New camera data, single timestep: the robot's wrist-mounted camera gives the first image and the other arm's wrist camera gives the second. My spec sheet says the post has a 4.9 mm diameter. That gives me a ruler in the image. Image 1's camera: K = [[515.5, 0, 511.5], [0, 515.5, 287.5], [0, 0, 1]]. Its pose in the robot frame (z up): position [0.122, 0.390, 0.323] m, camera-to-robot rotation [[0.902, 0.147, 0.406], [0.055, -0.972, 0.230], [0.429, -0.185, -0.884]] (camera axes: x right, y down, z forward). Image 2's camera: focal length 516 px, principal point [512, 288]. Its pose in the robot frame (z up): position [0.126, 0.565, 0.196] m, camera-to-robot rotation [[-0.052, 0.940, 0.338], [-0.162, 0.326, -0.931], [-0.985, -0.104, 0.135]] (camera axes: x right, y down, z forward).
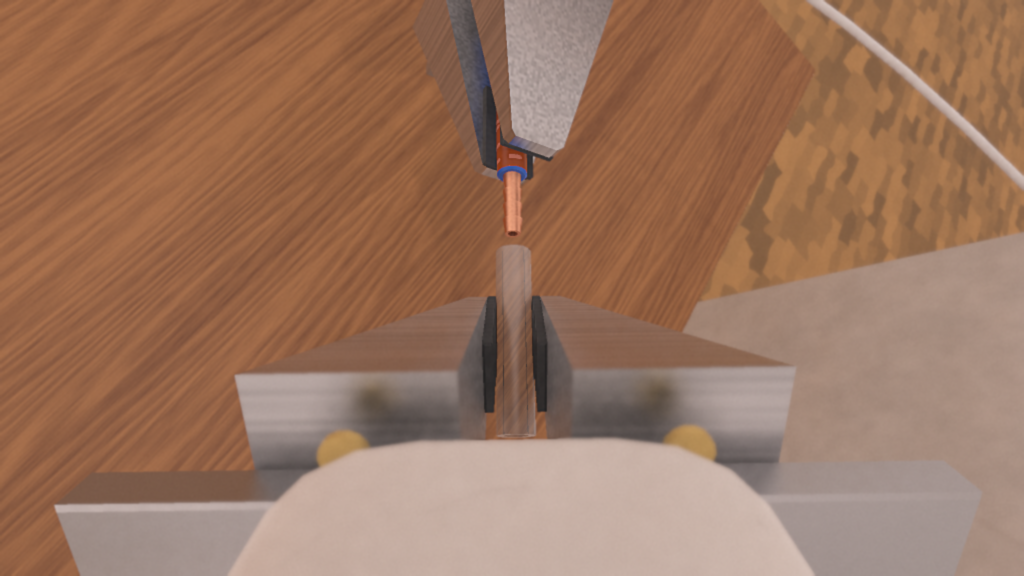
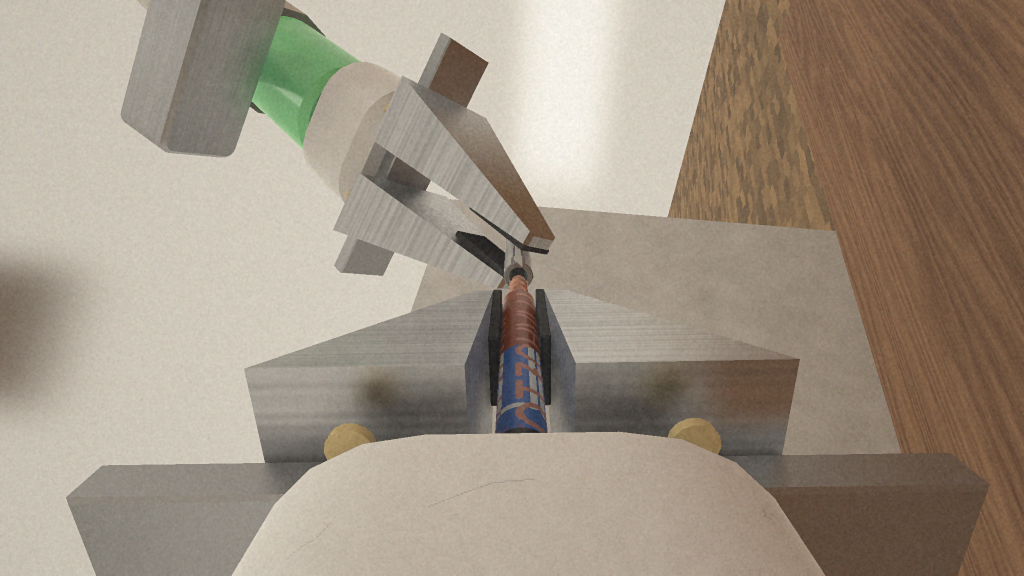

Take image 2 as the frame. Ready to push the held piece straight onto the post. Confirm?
Yes. It's lined up and straight, so slide it straight on.
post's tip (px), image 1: [512, 233]
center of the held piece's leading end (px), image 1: [513, 251]
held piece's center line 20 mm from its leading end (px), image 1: [514, 330]
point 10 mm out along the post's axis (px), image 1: [513, 271]
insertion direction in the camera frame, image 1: [-0.01, -0.93, 0.37]
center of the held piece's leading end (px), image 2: [518, 276]
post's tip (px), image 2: [518, 281]
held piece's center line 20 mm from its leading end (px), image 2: [518, 256]
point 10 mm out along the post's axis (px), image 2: [518, 270]
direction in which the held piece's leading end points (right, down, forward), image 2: [-0.01, 0.34, -0.94]
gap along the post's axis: 4.8 mm
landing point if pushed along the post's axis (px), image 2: [518, 281]
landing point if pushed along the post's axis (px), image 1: [512, 233]
